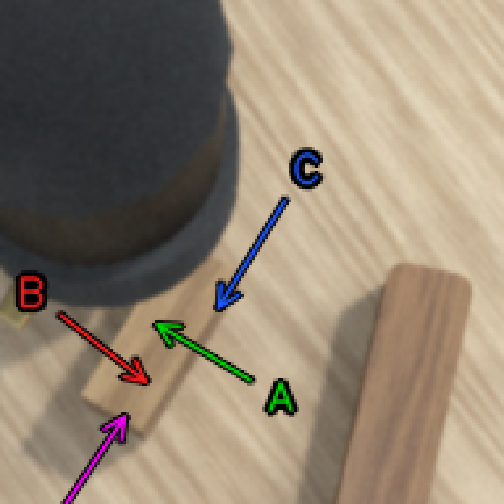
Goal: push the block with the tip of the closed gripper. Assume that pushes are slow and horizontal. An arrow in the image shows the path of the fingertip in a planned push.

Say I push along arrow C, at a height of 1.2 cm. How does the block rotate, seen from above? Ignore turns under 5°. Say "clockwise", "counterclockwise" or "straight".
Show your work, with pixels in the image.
The push goes from (285, 200) to (219, 307).
In the image, it goes mostly down.
The center of mass is at (162, 341).
The push's line passes right of the center of mass.
Pushing down, right of the center of mass, turns it clockwise.
Answer: clockwise
